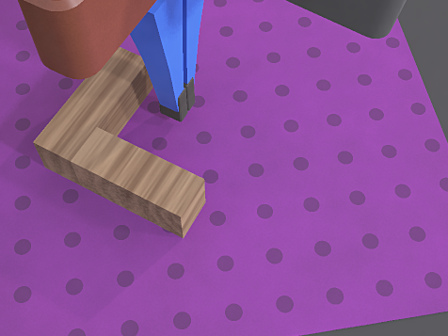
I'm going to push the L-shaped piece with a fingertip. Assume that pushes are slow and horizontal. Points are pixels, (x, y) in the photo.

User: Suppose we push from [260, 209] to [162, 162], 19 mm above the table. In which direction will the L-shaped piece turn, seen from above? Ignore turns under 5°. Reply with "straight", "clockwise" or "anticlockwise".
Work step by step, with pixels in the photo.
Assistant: In the photo, it goes mostly left.
The center of mass is at [116, 144]. Projected to the push's height, it's at [114, 137].
The push's line passes through the center of mass.
Pushing left, through the center of mass, slides it with almost no turn.
Answer: straight
